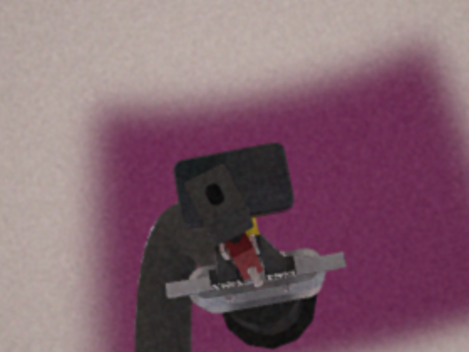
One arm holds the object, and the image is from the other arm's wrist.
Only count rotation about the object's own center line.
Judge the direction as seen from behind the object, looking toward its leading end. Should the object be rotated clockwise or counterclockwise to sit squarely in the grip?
Counterclockwise

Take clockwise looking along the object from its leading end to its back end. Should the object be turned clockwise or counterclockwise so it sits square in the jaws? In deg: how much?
Clockwise, 18°

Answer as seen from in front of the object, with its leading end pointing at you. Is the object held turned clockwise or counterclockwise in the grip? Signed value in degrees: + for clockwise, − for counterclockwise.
-18
